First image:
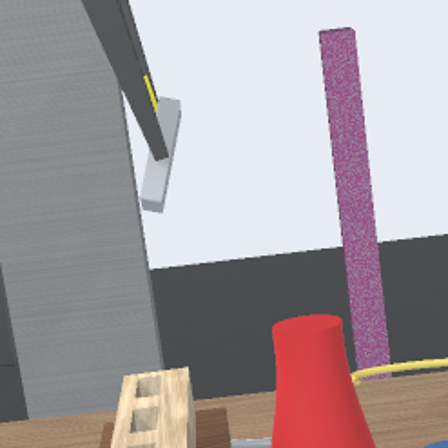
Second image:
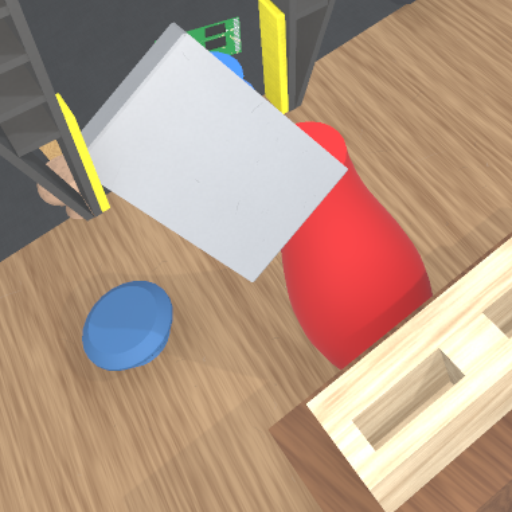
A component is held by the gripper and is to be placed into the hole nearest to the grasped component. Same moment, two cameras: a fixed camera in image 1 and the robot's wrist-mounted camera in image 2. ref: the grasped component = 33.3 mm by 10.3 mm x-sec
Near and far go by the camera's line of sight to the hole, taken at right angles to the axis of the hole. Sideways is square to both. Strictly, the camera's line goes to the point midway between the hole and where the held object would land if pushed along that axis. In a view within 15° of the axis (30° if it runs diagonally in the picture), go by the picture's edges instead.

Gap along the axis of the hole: 88.3 mm
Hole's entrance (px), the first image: (148, 386)
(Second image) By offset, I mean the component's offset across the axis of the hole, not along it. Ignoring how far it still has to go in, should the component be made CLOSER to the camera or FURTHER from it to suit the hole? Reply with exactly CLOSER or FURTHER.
CLOSER
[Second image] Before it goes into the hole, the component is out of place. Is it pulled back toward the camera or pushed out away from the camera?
Pushed out
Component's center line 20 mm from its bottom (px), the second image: (231, 171)
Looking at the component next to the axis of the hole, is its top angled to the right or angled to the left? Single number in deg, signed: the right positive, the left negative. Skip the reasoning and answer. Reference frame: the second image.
-22
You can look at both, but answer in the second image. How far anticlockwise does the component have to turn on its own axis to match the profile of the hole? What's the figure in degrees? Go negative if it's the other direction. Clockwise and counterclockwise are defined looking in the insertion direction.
0
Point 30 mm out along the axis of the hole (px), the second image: (389, 357)
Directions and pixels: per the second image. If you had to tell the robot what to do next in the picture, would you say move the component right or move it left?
I'd say move it right.
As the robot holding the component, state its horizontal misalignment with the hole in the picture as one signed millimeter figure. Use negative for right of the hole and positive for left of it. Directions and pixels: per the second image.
+6.3 mm
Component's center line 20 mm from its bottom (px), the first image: (159, 166)
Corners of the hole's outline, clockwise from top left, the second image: (351, 420), (439, 347), (465, 375), (375, 451)
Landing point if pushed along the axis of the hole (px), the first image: (177, 380)
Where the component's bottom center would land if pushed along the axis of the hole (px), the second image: (372, 370)
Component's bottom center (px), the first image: (151, 206)
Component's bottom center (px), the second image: (293, 217)
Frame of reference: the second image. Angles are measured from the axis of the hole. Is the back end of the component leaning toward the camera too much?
No
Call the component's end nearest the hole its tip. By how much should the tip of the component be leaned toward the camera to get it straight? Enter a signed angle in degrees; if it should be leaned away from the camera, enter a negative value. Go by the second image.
-14°
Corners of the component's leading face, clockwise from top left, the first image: (140, 198), (160, 202), (161, 213), (143, 209)
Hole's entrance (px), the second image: (408, 398)
